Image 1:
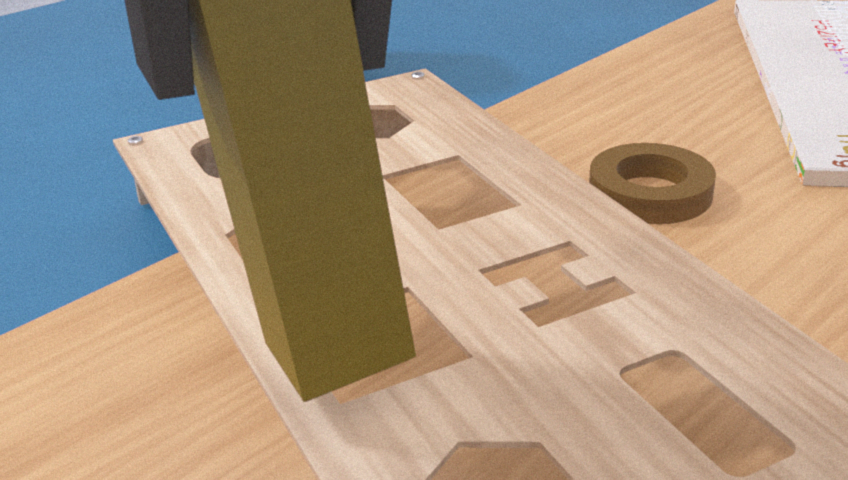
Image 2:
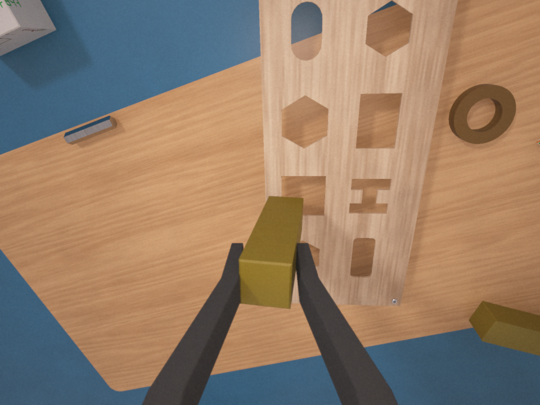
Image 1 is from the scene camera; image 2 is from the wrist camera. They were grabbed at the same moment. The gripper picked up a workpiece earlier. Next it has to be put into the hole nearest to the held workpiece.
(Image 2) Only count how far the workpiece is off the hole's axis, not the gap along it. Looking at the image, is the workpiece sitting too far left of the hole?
Yes
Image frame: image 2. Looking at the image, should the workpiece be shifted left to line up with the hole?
No
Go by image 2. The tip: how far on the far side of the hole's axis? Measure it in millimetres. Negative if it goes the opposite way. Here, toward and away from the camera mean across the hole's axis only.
8.6
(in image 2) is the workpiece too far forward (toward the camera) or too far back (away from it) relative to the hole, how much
too far back, 8.6 mm
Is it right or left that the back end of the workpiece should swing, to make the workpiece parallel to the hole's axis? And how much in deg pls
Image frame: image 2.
right, 5°
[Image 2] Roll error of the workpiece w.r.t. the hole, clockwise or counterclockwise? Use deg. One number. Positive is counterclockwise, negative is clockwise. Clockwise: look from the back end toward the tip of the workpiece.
-2
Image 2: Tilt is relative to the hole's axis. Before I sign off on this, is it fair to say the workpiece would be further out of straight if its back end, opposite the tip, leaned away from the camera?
No
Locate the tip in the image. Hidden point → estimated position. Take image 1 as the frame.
[339, 353]
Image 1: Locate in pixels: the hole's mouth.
[376, 340]
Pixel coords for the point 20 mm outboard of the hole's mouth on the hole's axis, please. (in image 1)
[371, 260]
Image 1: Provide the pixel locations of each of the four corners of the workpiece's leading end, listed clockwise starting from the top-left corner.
[271, 347], [368, 309], [411, 359], [307, 401]
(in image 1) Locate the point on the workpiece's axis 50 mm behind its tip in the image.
[285, 117]
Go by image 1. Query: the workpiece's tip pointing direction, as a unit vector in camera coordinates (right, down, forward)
[0.15, 0.86, 0.48]
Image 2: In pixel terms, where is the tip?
[285, 212]
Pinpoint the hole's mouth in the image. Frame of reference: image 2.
[303, 196]
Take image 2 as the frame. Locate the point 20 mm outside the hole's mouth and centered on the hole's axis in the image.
[304, 209]
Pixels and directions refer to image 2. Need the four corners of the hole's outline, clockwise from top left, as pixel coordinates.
[281, 176], [326, 176], [324, 215], [281, 215]
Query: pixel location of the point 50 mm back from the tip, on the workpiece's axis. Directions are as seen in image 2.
[275, 246]
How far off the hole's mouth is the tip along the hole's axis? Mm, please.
7.2 mm
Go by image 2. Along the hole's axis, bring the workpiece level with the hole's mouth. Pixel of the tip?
[286, 207]
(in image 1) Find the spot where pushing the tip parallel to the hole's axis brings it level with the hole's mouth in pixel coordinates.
[342, 381]
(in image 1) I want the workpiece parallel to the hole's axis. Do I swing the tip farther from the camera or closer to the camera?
farther
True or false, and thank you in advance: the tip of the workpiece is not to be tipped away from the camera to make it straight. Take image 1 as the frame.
False
